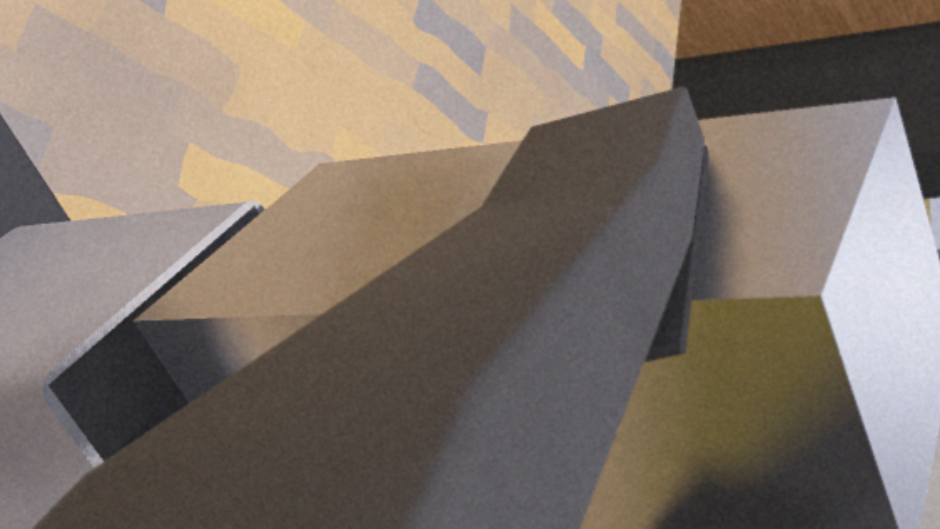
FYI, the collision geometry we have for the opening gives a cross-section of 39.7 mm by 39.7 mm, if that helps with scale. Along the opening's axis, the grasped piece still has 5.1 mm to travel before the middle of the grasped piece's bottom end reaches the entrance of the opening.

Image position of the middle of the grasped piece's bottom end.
(296, 333)
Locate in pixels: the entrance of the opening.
(228, 388)
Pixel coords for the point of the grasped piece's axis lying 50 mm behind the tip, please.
(561, 326)
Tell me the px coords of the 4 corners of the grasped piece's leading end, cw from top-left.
(133, 321), (319, 163), (417, 343), (270, 522)
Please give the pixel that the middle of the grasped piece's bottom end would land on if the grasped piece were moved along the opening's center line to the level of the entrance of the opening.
(271, 334)
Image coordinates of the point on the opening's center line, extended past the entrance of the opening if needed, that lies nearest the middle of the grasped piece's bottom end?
(254, 387)
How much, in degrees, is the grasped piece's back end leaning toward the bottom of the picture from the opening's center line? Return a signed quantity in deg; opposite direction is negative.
1.0
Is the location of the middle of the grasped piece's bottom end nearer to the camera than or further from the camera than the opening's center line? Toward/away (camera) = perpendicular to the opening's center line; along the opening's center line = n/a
Further
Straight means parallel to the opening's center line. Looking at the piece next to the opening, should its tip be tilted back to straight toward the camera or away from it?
Its tip should be tilted back toward the camera.
